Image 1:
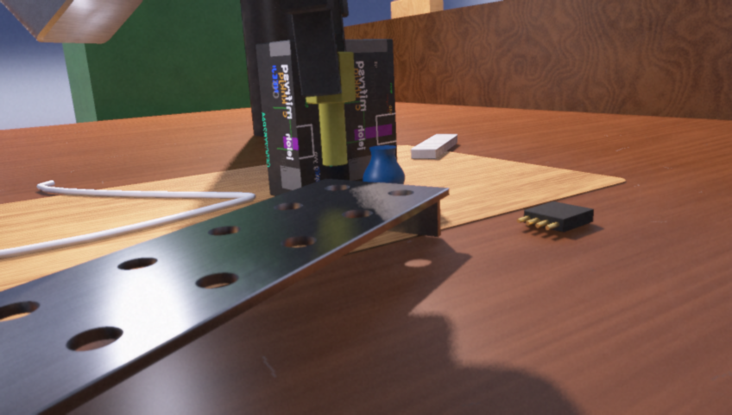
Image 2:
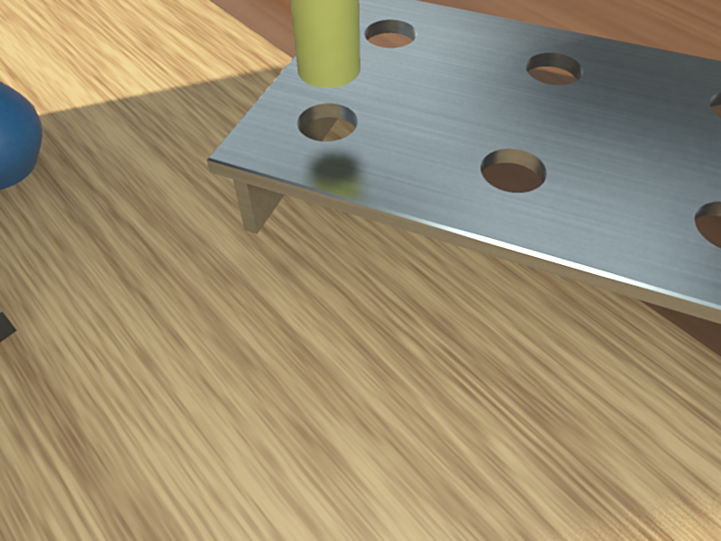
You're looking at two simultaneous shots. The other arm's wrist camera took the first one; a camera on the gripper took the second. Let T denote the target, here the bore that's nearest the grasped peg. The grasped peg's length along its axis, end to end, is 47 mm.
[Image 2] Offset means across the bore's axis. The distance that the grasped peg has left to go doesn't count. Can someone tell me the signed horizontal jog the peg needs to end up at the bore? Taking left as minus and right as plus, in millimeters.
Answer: -1 mm
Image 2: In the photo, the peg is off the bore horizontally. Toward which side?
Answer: The right side
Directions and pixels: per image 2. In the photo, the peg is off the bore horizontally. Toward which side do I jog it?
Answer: The left side
